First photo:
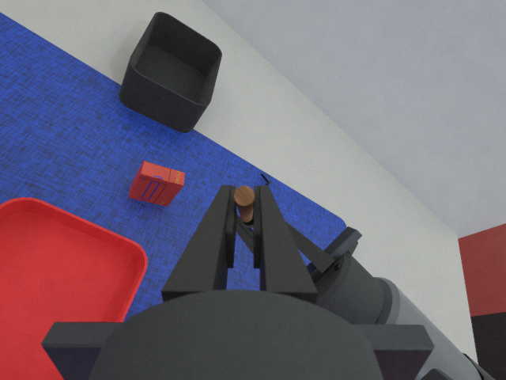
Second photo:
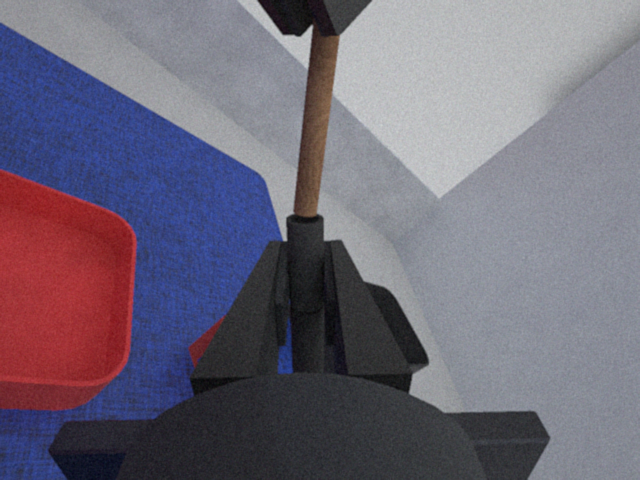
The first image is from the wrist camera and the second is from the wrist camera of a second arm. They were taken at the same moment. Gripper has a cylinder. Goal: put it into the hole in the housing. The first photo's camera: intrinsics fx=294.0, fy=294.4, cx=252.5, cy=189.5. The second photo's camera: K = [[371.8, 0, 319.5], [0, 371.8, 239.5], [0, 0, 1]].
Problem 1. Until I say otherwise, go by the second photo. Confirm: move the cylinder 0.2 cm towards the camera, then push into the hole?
Not yet. Tilt the cylinder's tail end 8° left, pivoting on its tip. Then make that move, and slide it straight in.
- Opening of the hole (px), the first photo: [249, 218]
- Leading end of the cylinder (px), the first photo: [246, 216]
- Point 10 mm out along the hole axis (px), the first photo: [247, 219]
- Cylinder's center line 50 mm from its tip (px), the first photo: [245, 204]
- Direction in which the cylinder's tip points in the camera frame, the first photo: [-0.01, 0.18, 0.98]
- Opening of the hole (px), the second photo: [304, 218]
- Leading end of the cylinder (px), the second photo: [304, 212]
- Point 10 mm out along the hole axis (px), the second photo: [304, 185]
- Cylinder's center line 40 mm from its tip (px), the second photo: [322, 63]
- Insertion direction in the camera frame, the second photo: [0.00, 0.91, 0.41]
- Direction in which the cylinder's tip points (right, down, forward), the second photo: [-0.13, 0.92, 0.37]
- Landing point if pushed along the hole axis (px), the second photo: [305, 216]
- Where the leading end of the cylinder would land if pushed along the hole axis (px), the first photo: [246, 216]
